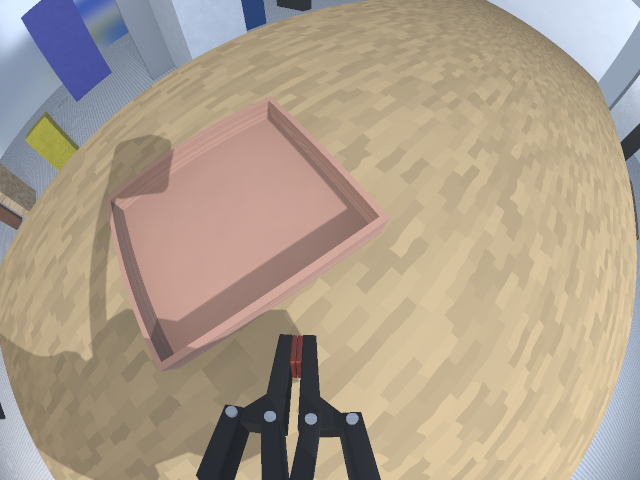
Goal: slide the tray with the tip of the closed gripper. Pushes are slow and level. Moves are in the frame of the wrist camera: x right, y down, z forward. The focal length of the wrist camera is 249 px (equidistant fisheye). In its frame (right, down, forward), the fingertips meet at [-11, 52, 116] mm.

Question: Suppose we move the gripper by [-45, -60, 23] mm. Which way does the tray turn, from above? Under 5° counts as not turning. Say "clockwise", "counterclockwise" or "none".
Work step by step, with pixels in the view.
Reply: The push goes from [298, 344] to [225, 225].
In the view, it goes mostly up.
The center of mass is at [222, 214]. Projected to the push's height, it's at [218, 210].
The push's line passes through the center of mass.
Pushing up, through the center of mass, slides it with almost no turn.
Answer: none
